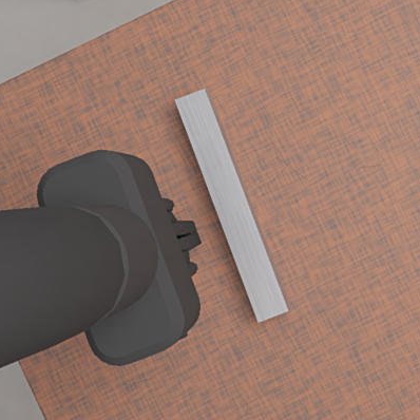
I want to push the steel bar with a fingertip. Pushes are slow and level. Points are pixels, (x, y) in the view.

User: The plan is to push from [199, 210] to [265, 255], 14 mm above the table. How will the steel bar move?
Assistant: It slides, and turns counterclockwise by about 15° (seen from above).
